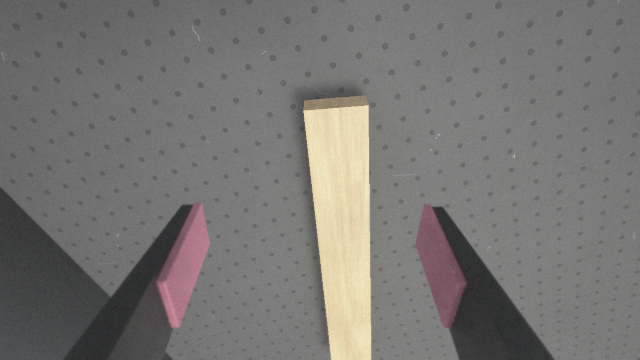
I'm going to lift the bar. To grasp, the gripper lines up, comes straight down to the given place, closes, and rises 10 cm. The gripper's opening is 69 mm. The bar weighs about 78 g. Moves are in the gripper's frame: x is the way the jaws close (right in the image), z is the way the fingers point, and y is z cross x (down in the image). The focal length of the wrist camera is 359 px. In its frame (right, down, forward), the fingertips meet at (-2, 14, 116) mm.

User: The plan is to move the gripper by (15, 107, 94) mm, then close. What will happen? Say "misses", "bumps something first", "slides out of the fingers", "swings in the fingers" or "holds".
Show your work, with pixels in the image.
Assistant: Open fingertips: (284, 257) and (381, 257)
Their height above the table: 12 mm
Way in: clear.
The fingers overlap it by 4 mm from their tips.
Width at the pads: 35 mm
Once gripped, the pads press on it about 5° from head-on.
Weight: about 78 g
Center of mass: (344, 259), 5 mm horizontally from the middle of where it's gripped
The pads can hold that.
Answer: holds

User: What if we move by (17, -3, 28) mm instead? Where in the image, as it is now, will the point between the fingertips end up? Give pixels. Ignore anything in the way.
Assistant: (357, 173)

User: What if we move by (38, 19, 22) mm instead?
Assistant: (406, 225)

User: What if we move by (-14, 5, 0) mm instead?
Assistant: (272, 236)

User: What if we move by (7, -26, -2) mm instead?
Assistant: (337, 156)
